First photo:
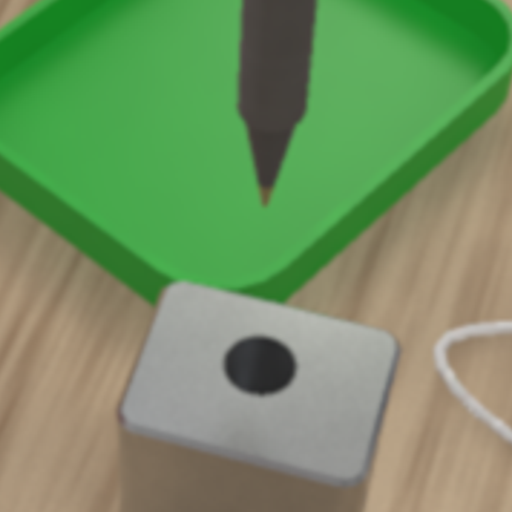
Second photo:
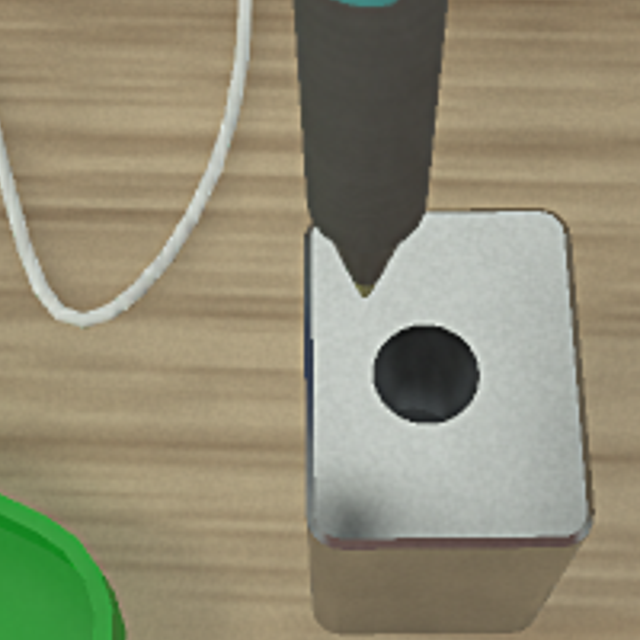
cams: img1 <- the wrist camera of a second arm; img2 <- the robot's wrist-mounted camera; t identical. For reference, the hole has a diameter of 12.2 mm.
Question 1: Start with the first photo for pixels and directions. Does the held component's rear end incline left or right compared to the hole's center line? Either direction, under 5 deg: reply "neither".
neither
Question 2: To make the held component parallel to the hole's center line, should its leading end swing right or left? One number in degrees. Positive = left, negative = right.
1
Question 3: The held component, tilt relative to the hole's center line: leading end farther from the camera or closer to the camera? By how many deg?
closer, 1 deg
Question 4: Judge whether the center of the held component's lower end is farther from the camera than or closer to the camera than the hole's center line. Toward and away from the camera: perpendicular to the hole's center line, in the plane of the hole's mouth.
farther
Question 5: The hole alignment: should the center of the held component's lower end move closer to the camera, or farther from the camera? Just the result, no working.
closer
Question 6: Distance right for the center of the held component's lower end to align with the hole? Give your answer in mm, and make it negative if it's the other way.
2
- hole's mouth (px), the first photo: [260, 365]
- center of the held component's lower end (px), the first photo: [264, 204]
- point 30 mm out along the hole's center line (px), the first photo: [272, 249]
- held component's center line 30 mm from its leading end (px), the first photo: [275, 56]
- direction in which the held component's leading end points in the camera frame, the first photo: [0.02, 0.56, 0.83]
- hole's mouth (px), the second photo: [426, 373]
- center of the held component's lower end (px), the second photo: [365, 293]
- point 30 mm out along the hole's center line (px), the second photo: [443, 264]
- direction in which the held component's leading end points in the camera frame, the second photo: [0.04, 0.37, 0.93]
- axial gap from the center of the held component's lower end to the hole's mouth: 31 mm
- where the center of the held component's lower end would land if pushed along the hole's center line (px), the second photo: [359, 401]
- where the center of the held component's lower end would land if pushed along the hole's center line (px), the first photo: [253, 324]
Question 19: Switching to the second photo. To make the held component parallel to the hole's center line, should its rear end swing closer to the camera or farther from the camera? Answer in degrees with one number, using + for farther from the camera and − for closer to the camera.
1
